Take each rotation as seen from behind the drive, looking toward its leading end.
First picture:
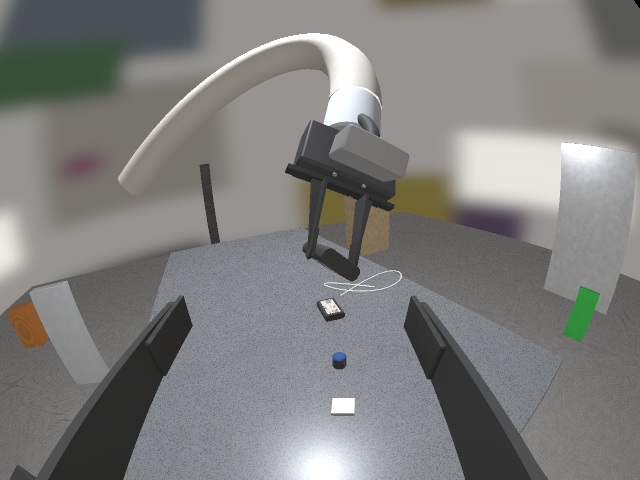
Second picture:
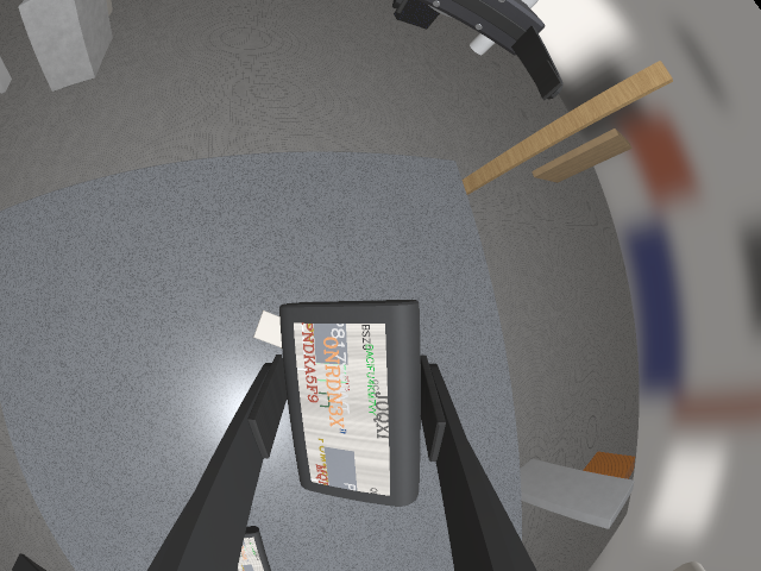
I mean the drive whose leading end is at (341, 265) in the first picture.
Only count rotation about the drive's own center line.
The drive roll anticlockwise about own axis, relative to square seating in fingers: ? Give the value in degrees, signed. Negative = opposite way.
17
